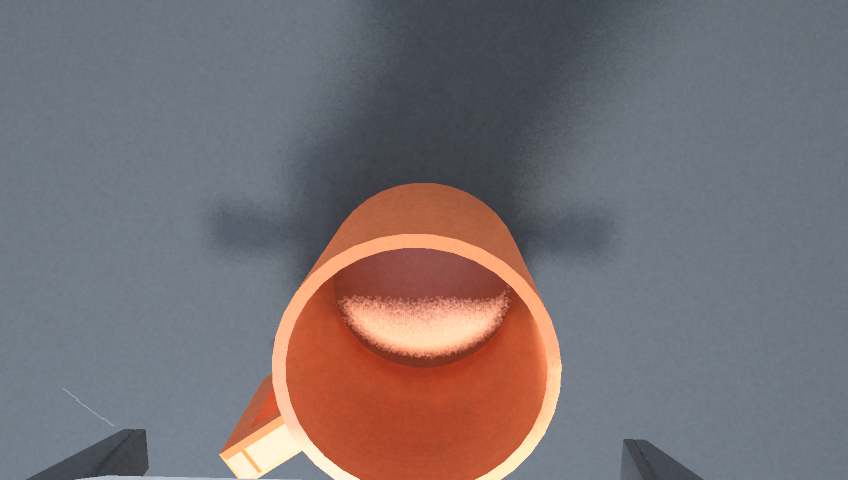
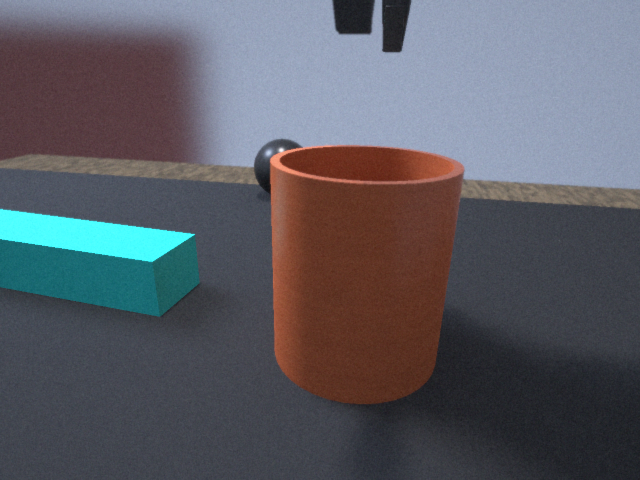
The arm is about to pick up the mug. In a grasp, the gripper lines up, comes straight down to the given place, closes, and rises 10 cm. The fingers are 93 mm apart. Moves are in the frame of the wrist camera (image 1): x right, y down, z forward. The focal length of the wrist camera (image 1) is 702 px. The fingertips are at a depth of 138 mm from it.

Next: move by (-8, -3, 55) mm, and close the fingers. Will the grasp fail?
Yes
